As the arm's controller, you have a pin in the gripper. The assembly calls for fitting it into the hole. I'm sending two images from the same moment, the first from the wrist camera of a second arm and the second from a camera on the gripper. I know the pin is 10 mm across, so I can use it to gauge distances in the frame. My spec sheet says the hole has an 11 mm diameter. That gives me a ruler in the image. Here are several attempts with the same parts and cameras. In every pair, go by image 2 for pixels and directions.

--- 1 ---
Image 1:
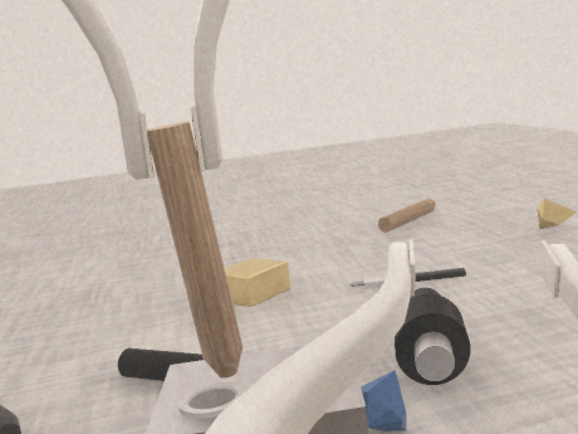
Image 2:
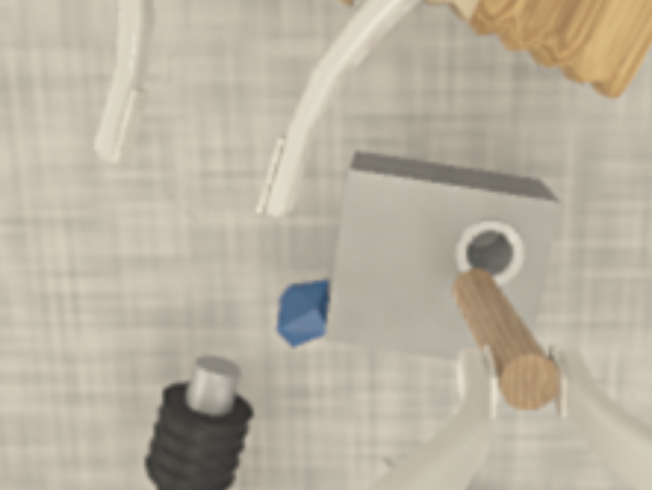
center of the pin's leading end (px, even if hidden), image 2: (470, 282)
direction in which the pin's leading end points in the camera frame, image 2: [-0.07, -0.25, 0.96]

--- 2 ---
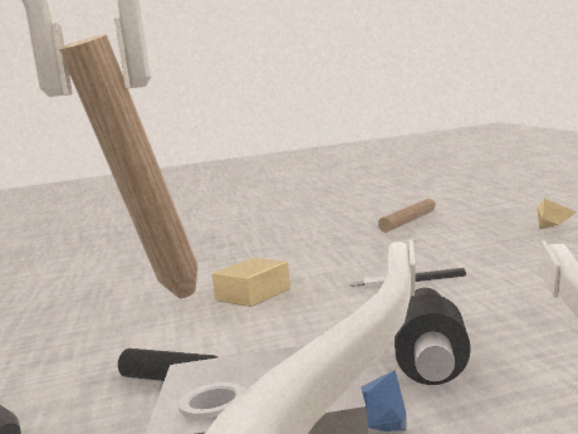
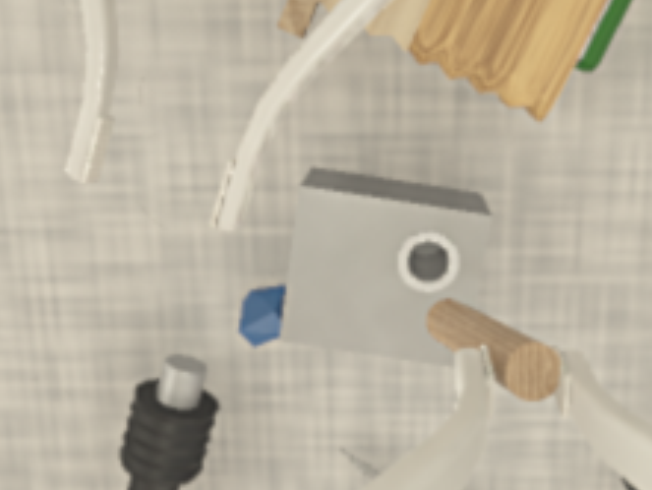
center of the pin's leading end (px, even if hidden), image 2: (440, 316)
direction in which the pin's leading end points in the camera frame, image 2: [-0.19, -0.10, 0.98]

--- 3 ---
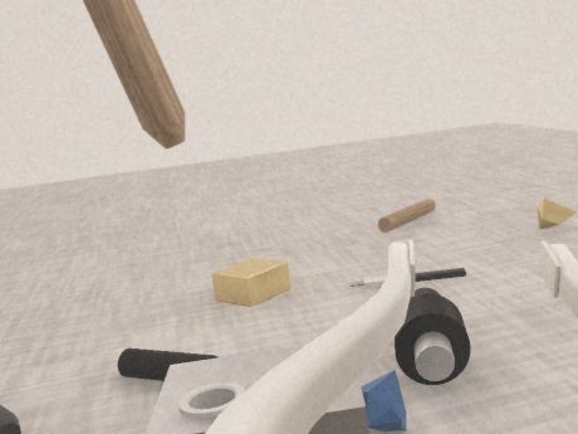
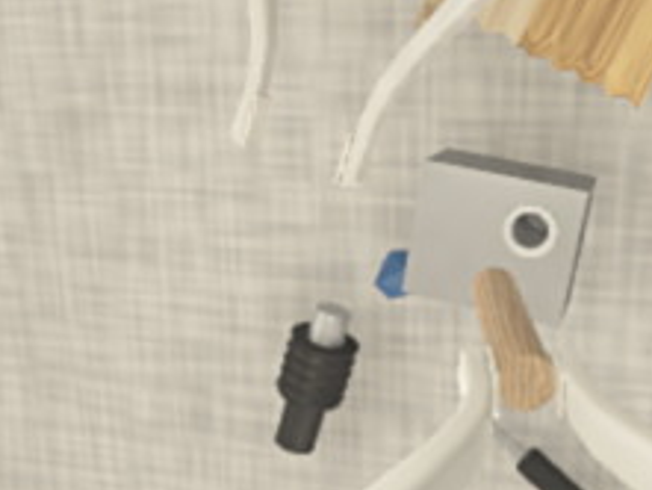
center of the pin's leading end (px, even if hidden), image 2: (491, 281)
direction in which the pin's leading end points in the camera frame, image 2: [0.02, -0.26, 0.97]

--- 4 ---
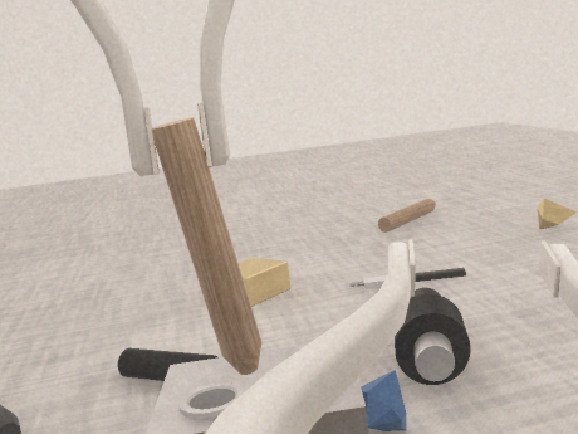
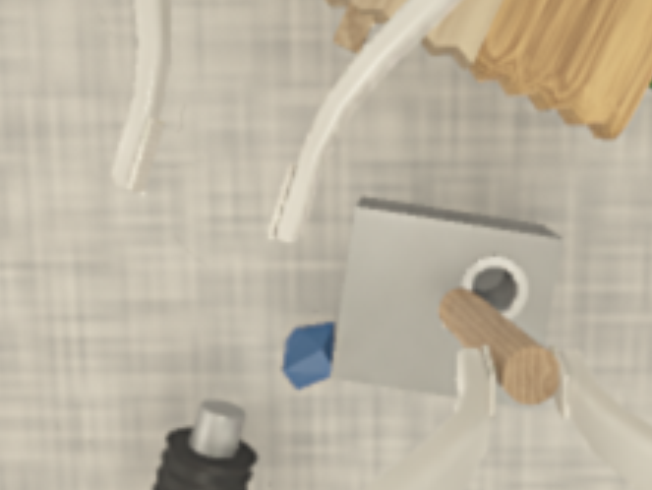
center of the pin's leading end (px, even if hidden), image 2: (454, 304)
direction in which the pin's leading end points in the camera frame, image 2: [-0.13, -0.15, 0.98]
